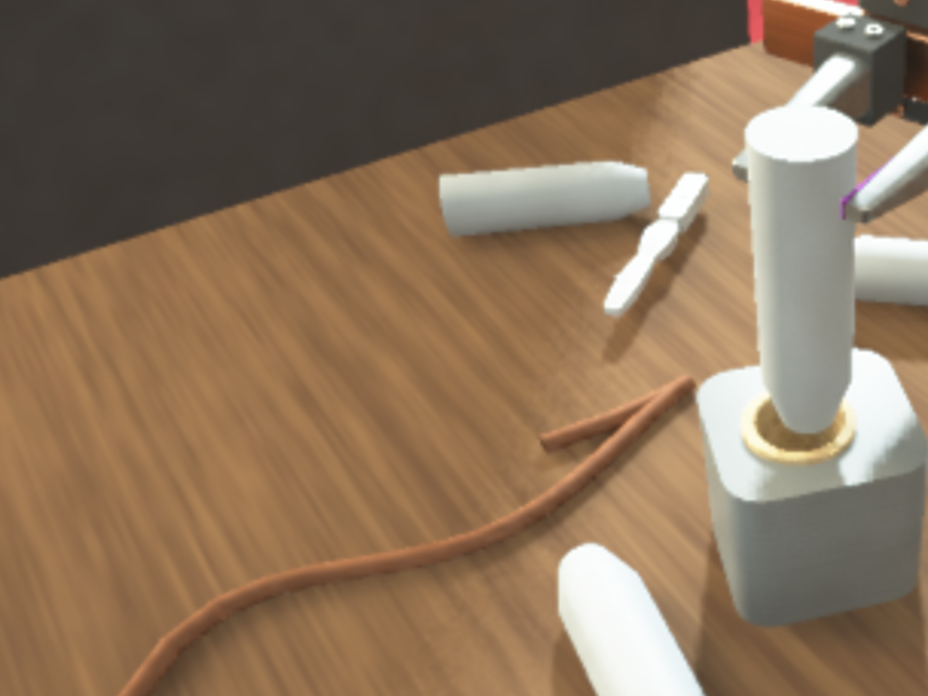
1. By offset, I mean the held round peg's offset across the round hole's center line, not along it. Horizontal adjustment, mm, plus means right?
-2 mm
